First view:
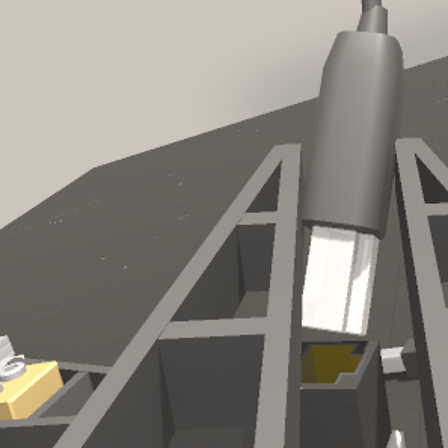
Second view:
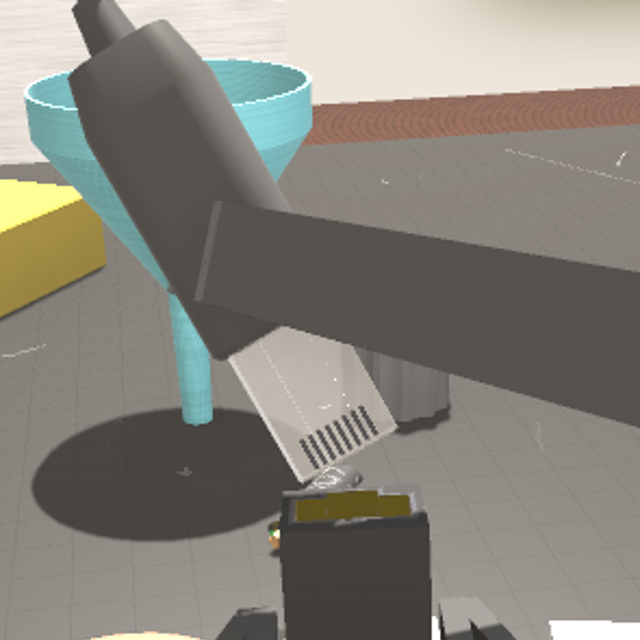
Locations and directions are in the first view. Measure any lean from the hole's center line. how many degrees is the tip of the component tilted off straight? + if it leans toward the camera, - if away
+23°
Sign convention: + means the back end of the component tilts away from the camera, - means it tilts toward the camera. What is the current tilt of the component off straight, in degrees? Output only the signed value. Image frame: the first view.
+23
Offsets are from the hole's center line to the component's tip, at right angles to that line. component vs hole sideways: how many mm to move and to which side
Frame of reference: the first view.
2 mm, left
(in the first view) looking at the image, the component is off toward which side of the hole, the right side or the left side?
the right side
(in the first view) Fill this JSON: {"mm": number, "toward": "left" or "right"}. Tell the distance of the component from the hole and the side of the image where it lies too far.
{"mm": 2, "toward": "right"}
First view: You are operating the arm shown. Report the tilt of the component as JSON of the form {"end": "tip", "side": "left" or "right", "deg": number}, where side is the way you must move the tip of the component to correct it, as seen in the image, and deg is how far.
{"end": "tip", "side": "right", "deg": 18}
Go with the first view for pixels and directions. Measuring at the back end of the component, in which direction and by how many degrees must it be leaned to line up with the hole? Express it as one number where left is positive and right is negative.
+18°
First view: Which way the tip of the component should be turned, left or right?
It should be turned to the right.
